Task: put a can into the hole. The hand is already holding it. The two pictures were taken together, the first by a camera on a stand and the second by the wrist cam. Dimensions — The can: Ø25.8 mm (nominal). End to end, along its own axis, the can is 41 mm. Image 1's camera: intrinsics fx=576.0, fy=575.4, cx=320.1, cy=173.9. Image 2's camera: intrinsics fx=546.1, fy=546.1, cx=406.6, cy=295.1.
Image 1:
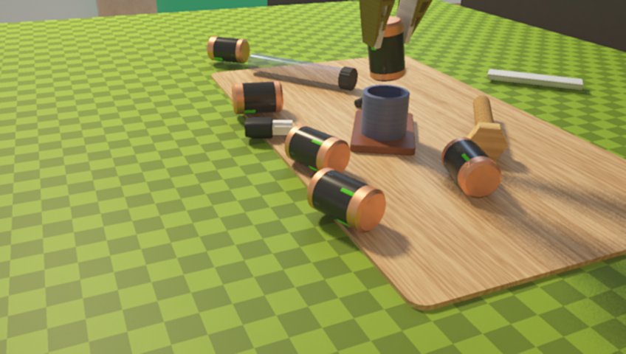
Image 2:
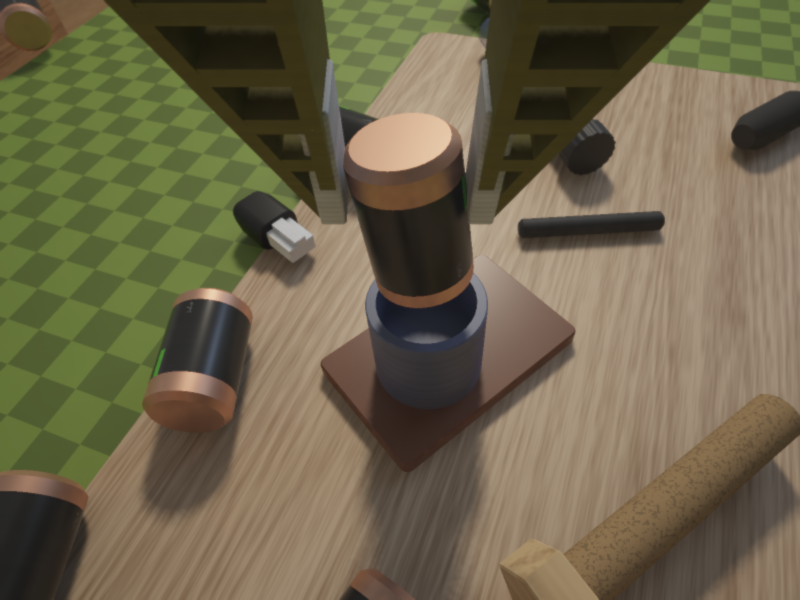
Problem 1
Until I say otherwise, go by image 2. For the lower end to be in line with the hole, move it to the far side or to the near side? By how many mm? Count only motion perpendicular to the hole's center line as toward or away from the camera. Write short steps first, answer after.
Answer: Image 2: lower end at [425, 275], hole at [426, 300]
Image 1: lower end at [387, 76], hole at [386, 91]
Let g be the gap along the axis, d the offset away from image 2's camera, and s the offset to the right in image 2
s ≈ 0.0 mm
In image 2 it looks 6.6 mm out along the axis: 0.61 g + 0.79 d = 6.6
In image 1 it looks 10.6 mm out along the axis: 0.95 g + 0.19 d + 0.24 s = 10.6
Solving: g = 11.2 mm, d = -0.3 mm
=> far side, 0.3 mm

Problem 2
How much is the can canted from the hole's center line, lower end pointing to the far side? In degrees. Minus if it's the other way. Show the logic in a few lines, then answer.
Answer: If it were straight, the can would be seen about 40° from end-on
It's seen about 45° from end-on
Its upper end leans 45 - 40 = 5° to the far side, so its lower end points to the near side
=> -5

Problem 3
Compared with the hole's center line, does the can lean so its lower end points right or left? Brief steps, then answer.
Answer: Lower end at [425, 275]
30 mm back along its center line: [407, 182]
If it were straight, that would be at [421, 187]
The difference has a component of 14.2 px left
At about 4.52 px/mm, that's 14.2 / 4.52 = 3.1 mm
Its upper end leans asin(3.1 / 30) = 6° that way, so its lower end points right
=> right
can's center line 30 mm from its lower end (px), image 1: [385, 35]
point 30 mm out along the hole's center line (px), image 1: [389, 50]
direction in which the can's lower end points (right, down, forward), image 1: [0.12, 0.88, 0.46]
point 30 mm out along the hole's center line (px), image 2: [423, 223]
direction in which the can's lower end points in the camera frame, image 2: [0.16, 0.67, 0.72]
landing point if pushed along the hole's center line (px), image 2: [426, 301]
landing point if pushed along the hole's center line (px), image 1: [386, 91]

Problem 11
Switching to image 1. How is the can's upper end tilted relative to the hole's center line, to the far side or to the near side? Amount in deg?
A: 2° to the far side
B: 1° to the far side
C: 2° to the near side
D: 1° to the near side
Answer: C

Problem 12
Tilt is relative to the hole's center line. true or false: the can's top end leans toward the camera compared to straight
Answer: true
